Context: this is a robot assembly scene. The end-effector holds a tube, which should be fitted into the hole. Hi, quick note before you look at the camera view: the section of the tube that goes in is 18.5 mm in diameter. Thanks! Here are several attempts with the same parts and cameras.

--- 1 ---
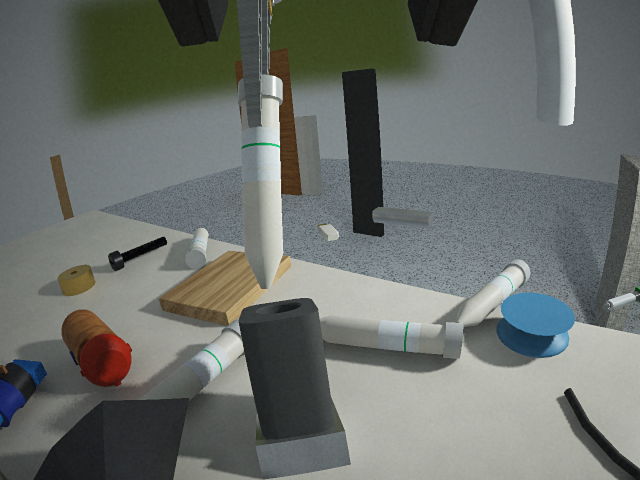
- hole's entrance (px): [278, 307]
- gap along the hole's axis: 10 mm

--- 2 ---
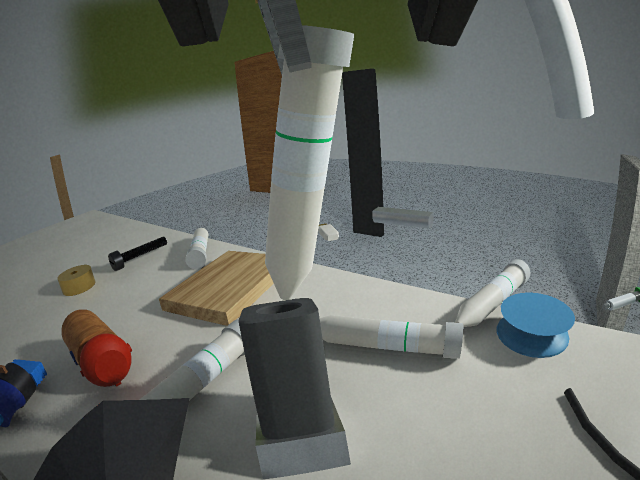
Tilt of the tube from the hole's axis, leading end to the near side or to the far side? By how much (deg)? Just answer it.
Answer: far side, 30°
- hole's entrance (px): [278, 307]
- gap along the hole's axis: 9 mm

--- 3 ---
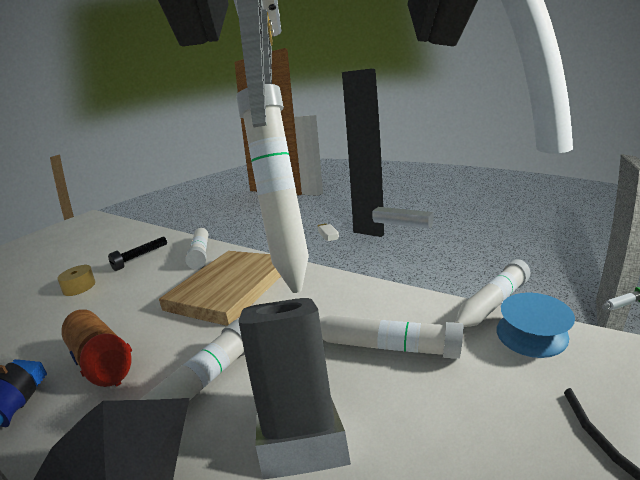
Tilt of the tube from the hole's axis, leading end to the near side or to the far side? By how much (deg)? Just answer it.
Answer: far side, 4°
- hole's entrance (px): [278, 307]
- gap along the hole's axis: 5 mm

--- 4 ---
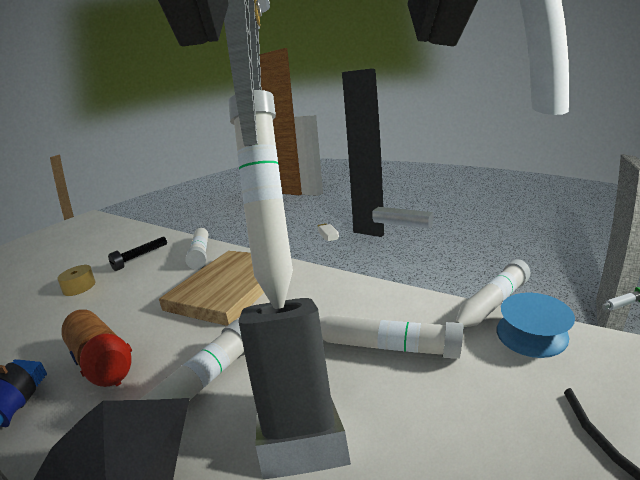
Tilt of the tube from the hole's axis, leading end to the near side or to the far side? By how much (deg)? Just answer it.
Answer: 0°
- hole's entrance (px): [278, 307]
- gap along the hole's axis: 0 mm

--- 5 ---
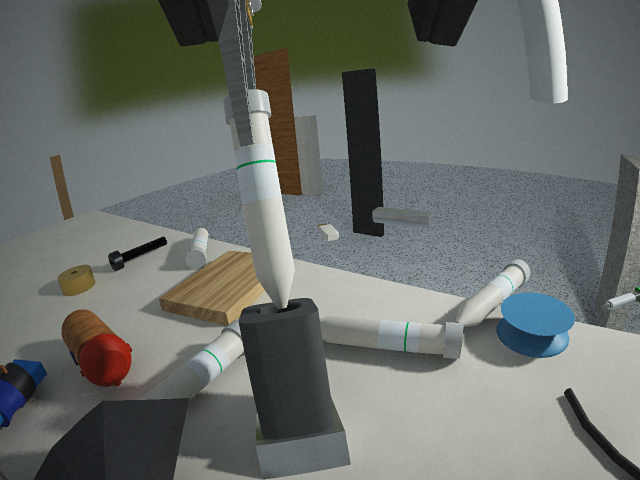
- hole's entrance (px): [278, 307]
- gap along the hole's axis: 0 mm

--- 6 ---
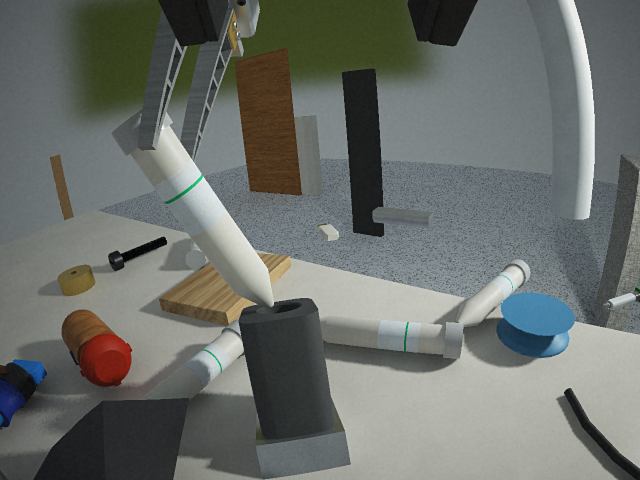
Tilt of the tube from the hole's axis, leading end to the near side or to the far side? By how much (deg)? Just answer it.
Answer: far side, 25°
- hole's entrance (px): [278, 307]
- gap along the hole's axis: 2 mm

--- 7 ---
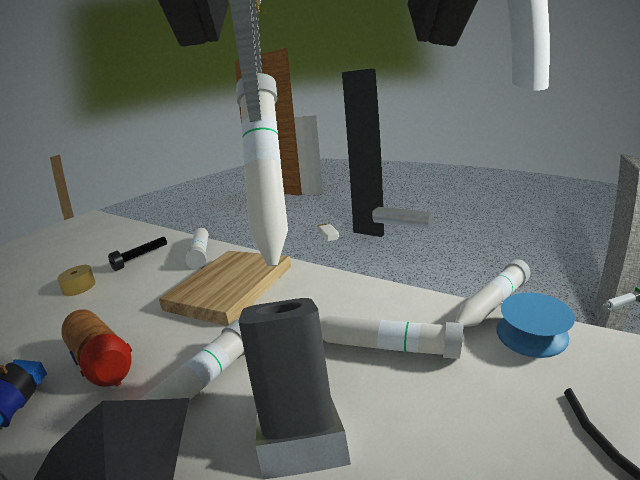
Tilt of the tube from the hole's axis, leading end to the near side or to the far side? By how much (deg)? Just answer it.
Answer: near side, 13°
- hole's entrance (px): [278, 307]
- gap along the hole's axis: 20 mm
